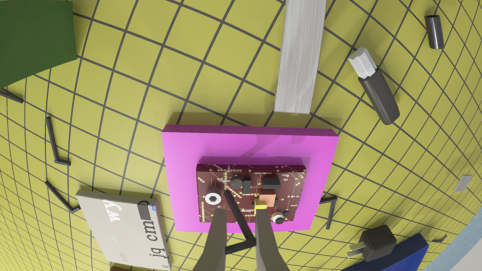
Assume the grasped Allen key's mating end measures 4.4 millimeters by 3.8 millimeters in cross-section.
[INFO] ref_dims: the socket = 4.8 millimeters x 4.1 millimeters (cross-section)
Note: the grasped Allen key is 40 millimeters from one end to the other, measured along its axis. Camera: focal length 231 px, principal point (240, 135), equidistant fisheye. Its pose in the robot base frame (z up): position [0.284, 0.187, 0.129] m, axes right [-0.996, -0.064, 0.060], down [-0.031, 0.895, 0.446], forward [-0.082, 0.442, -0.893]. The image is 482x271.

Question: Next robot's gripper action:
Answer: Tilt the grasped Allen key's back end 17° to the left, pivoting on its tip. Twist it 3° clockwise, as seen from its back end. Shift the grasped Allen key 7.9 mm to the left and 8.1 mm away from the viewer. Then guide it straight in.
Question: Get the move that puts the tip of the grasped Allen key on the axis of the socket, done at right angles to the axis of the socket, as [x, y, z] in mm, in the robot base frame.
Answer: [8.0, 8.0, 0.0]
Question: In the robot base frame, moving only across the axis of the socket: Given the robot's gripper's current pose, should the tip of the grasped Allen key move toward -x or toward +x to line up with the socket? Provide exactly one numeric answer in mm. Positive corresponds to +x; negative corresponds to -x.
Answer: 8.0
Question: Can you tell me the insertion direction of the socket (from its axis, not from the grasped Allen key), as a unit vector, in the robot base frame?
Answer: [0.00, 0.00, -1.00]
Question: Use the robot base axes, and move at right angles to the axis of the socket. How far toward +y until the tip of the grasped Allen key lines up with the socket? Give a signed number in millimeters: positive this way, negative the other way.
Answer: 8.0
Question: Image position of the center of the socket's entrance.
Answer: (213, 198)
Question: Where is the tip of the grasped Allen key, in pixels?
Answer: (226, 192)
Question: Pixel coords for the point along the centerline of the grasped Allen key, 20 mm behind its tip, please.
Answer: (238, 216)
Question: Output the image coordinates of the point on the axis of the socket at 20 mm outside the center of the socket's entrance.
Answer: (211, 223)
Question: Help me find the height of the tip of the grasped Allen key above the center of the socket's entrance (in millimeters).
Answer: 2.8
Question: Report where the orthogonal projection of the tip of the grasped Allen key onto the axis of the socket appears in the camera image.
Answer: (212, 202)
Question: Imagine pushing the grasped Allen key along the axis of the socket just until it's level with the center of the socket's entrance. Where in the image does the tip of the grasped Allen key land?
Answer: (226, 189)
